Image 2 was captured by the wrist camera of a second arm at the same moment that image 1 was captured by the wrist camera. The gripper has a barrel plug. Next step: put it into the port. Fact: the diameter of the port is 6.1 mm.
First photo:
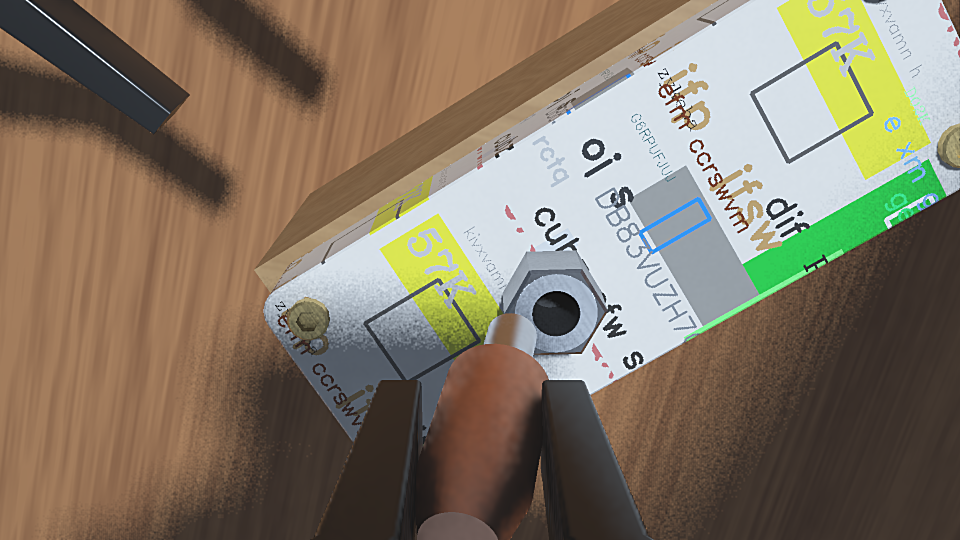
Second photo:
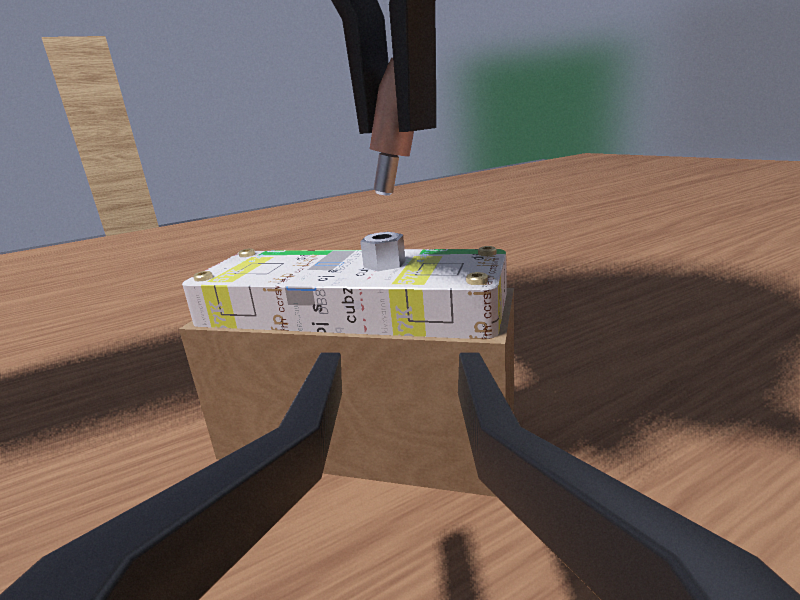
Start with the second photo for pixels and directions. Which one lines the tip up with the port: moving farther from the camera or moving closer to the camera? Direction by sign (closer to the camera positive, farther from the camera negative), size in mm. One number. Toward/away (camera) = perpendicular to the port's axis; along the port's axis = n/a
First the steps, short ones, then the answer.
The second photo: tip at (382, 193), port at (381, 236)
The first photo: tip at (513, 330), port at (556, 313)
Let g be the gap along the axis, d the offset away from the second photo's camera, and s the offset to the right in the second photo
s ≈ 1.5 mm
In the second photo it looks 11.5 mm out along the axis: 0.97 g + 0.24 d = 11.5
In the first photo it looks 0.9 mm out along the axis: 0.34 g + 0.74 d + 0.58 s = 0.9
Solving: g = 13.4 mm, d = -6.1 mm
Final answer: -6.1
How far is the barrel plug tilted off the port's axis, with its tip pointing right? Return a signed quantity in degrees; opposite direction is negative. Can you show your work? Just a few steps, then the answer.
Tip at (382, 193)
20 mm back along its center line: (395, 116)
If it were straight, that would be at (374, 115)
The difference has a component of 20.6 px right
At about 3.88 px/mm, that's 20.6 / 3.88 = 5.3 mm
Its rear end leans asin(5.3 / 20) = 15° that way, so its tip points left
Final answer: -15
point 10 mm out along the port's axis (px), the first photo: (562, 342)
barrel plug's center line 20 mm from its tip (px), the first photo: (484, 443)
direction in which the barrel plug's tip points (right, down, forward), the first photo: [0.16, -0.48, 0.86]
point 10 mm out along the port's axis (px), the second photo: (378, 202)
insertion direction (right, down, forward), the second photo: [0.09, 0.92, 0.37]
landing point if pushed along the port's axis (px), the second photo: (387, 241)
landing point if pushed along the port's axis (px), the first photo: (510, 292)
